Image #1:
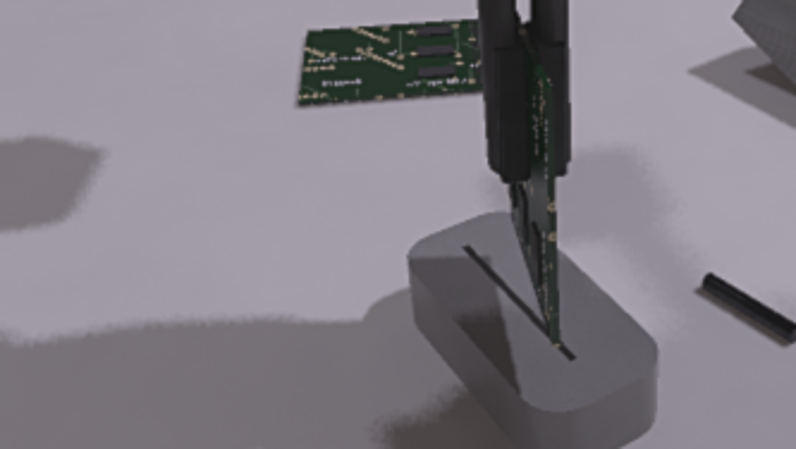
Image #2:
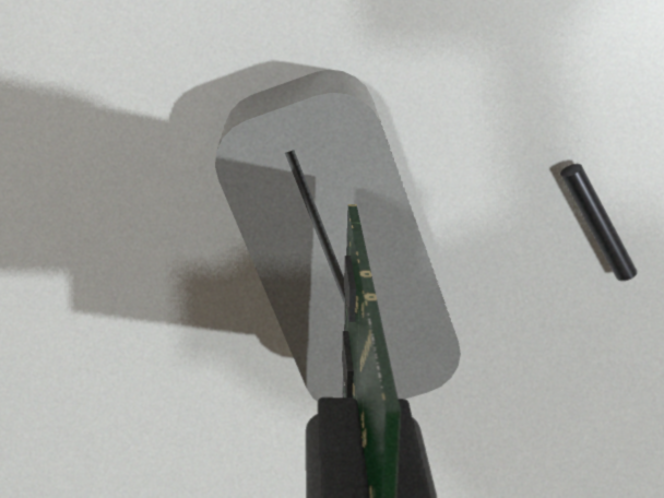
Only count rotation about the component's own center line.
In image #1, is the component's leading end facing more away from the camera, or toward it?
away
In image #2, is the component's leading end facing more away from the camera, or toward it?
away
